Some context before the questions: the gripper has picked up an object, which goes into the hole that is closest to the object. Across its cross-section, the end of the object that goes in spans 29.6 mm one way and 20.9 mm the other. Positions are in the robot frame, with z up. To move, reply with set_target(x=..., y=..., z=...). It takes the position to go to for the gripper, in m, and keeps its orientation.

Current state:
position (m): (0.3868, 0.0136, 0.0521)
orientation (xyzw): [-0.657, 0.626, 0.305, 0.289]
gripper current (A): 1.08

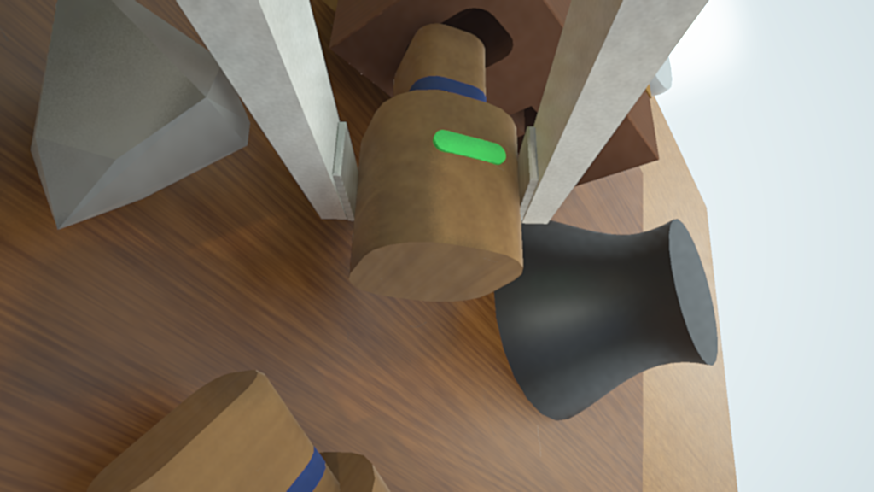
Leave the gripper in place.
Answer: set_target(x=0.3868, y=0.0136, z=0.0521)
